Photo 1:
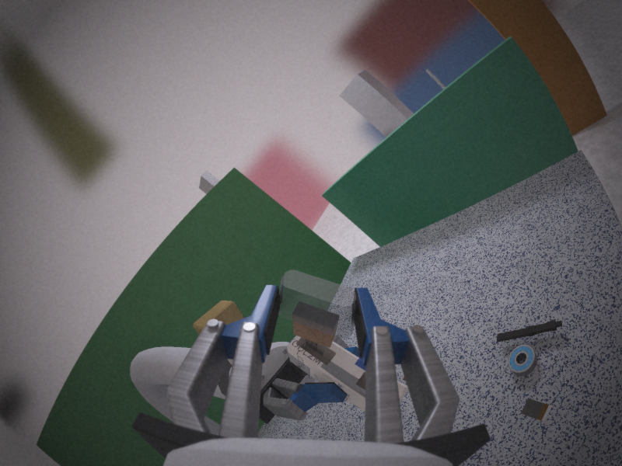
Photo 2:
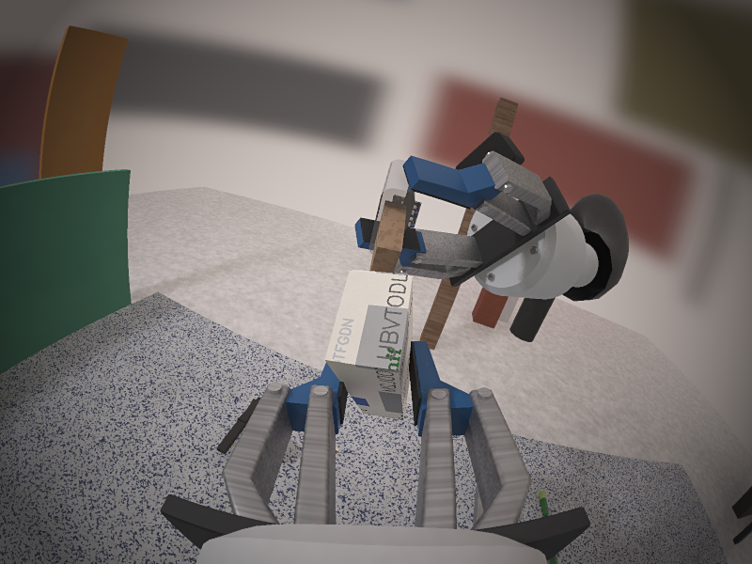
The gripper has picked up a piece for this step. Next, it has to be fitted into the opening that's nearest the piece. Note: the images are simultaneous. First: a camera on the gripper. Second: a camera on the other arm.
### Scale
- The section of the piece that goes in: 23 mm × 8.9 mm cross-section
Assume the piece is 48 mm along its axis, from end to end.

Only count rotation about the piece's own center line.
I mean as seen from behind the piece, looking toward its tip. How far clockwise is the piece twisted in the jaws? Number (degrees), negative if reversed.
+20.2
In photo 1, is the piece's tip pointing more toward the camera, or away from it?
Away
